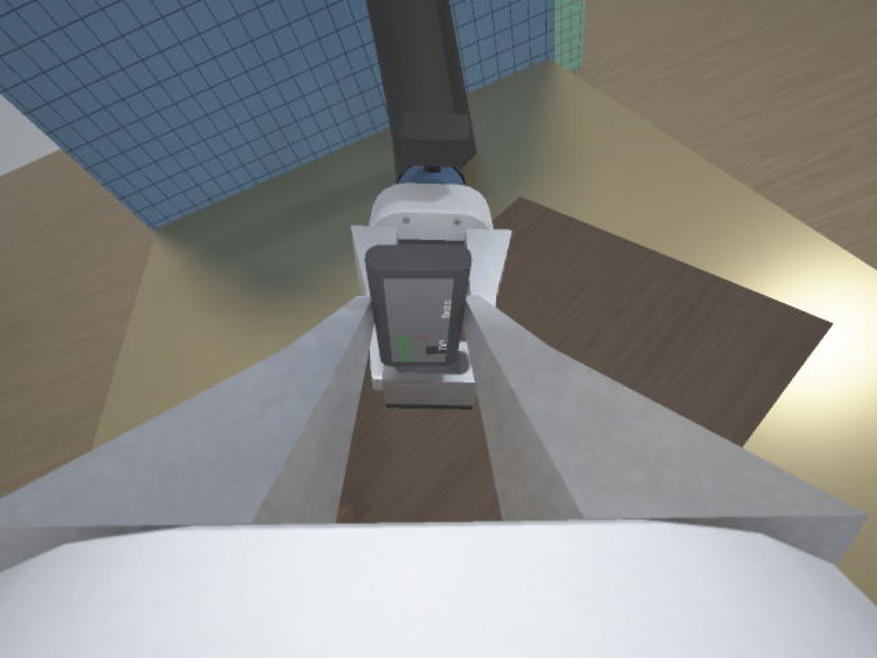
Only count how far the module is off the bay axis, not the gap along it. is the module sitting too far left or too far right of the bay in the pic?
too far left
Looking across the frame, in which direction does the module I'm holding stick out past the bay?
To the left.
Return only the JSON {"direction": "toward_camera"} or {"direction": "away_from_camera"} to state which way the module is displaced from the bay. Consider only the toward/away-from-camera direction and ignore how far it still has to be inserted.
{"direction": "toward_camera"}
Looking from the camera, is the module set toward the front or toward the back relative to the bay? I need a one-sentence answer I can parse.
It is set toward the front.
